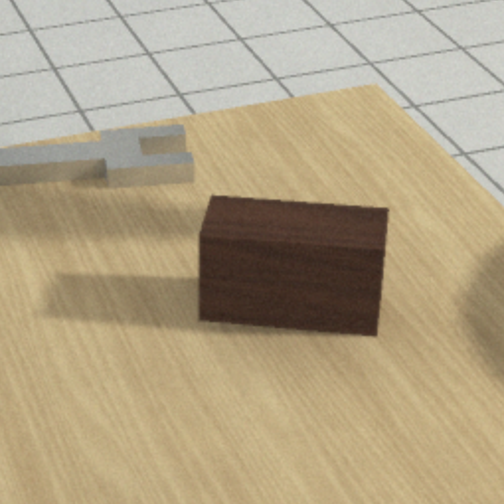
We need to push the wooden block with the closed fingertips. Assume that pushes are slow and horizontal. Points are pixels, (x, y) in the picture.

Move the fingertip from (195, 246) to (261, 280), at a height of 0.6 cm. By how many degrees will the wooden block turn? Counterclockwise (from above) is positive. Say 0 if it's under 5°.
10
